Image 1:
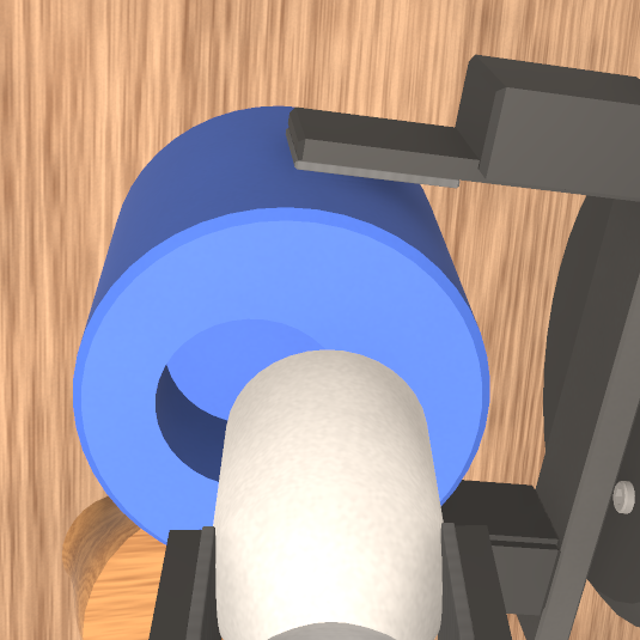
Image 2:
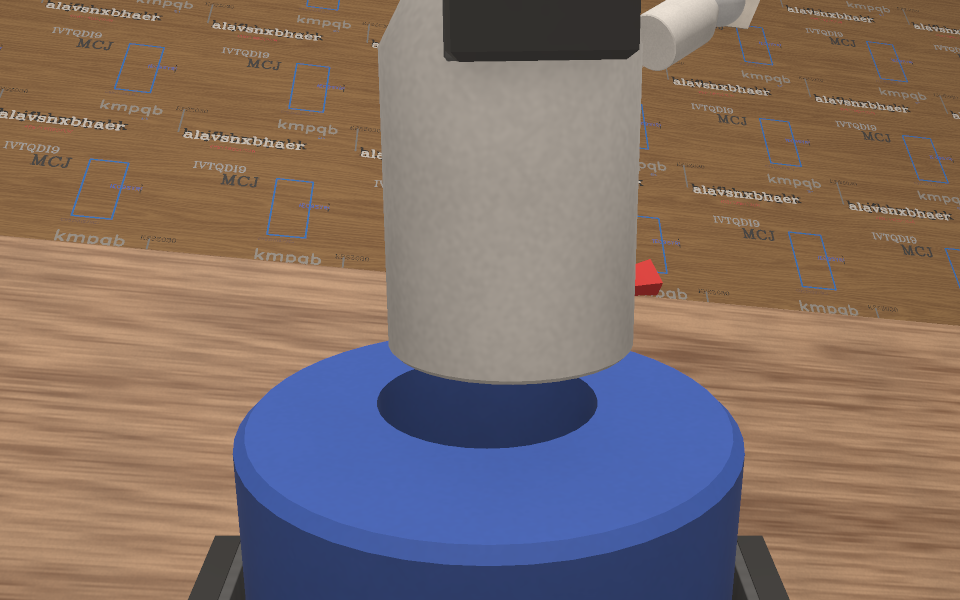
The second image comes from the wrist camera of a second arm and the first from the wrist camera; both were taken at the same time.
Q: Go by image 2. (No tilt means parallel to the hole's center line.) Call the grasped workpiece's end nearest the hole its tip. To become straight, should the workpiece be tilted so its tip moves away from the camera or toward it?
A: It should be tilted so its tip moves away from the camera.

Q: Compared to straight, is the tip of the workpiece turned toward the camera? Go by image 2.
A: Yes

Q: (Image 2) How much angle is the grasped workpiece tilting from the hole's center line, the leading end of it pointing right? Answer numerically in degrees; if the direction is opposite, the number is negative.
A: 0

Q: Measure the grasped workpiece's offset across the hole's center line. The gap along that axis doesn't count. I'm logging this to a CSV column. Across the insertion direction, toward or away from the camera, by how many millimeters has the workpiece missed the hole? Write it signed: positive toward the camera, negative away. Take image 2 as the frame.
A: 9

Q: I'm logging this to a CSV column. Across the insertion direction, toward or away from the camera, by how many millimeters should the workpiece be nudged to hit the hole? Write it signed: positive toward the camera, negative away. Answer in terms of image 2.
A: -9
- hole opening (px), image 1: [251, 405]
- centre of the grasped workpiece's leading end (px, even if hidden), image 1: [326, 438]
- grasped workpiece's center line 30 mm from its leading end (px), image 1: [329, 590]
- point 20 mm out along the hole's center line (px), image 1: [251, 489]
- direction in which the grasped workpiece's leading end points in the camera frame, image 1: [-0.01, -0.40, 0.92]
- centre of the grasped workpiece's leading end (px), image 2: [510, 343]
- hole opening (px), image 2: [487, 398]
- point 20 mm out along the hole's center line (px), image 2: [487, 231]
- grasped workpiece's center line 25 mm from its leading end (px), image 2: [509, 99]
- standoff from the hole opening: 10 mm
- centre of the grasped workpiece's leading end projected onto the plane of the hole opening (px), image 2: [509, 433]
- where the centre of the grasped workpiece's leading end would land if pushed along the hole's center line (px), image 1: [322, 397]

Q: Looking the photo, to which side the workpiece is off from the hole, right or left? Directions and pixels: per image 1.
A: Right
